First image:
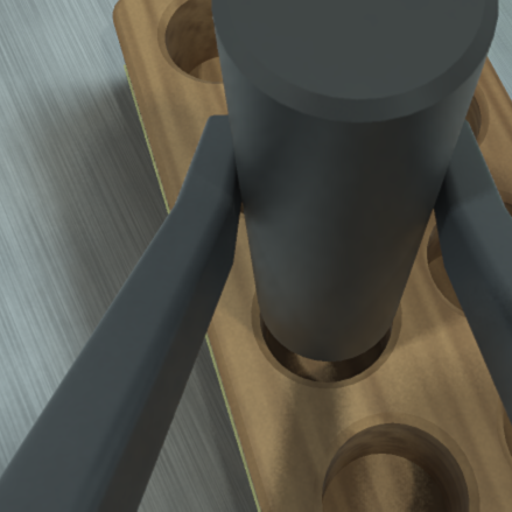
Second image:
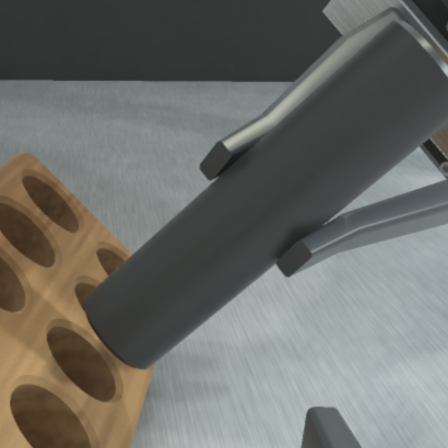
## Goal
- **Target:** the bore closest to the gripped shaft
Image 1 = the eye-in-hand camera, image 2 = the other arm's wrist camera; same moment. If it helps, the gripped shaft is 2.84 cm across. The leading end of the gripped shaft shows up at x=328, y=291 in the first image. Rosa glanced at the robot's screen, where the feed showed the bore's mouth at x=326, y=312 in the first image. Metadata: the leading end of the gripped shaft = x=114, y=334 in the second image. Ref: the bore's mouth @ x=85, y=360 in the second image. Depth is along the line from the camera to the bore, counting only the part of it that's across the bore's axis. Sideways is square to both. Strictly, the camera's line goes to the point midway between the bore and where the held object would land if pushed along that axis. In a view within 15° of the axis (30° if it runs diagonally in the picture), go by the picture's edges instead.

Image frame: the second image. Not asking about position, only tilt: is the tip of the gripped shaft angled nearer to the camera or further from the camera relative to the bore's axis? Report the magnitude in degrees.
Nearer, 4 degrees
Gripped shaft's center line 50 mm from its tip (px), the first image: x=336, y=202
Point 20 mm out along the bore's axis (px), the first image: x=328, y=278
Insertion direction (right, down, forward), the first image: [-0.01, 0.53, 0.85]
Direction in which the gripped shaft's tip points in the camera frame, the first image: [-0.01, 0.46, 0.89]
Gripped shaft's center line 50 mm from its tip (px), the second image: x=244, y=222
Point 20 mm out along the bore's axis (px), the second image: x=131, y=320
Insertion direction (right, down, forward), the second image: [-0.68, 0.58, 0.45]
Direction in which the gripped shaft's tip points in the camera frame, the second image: [-0.71, 0.59, 0.38]
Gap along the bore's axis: 13 mm
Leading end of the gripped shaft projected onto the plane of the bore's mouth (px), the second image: x=85, y=360
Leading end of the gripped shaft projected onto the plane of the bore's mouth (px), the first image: x=326, y=312
